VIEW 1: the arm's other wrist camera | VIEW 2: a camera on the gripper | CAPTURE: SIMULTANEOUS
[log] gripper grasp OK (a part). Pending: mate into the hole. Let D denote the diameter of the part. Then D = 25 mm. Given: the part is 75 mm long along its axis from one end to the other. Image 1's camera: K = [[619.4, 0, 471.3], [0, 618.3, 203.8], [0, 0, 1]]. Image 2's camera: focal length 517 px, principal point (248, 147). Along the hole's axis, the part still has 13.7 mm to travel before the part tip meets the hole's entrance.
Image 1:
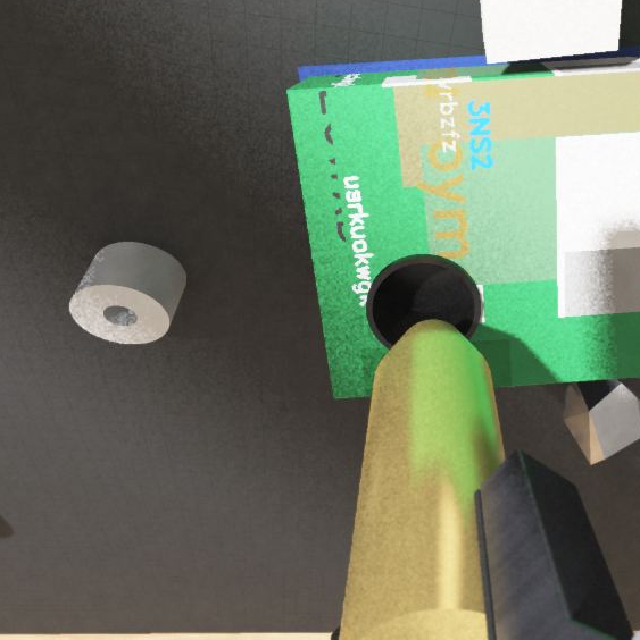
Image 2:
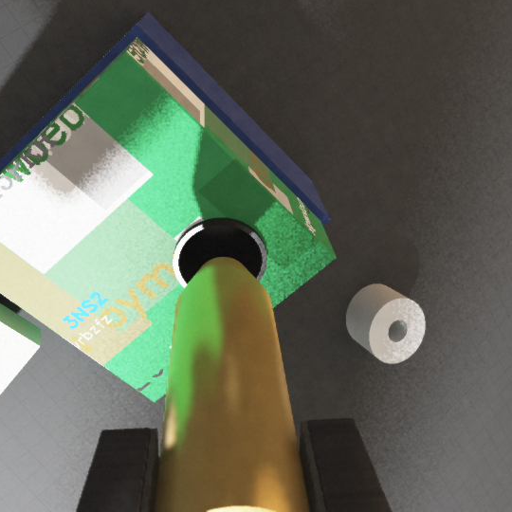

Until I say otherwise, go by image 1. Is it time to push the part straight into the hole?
Not yet. Move the part 3 mm left and 2 mm towards the camera. Then guide it straight in.
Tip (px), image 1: (432, 346)
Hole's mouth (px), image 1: (423, 310)
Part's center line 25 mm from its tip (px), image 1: (433, 416)
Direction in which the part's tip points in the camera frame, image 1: [-0.07, -0.33, 0.94]
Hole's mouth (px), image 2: (220, 262)
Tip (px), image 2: (222, 279)
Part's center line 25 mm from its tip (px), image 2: (224, 339)
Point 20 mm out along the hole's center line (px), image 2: (222, 303)
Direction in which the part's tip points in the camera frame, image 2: [-0.07, -0.33, 0.94]
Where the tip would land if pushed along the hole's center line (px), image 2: (221, 252)
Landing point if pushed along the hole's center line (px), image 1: (433, 317)
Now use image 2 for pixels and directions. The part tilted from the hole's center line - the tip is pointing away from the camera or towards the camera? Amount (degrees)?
2° away
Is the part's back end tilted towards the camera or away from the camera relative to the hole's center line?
Towards
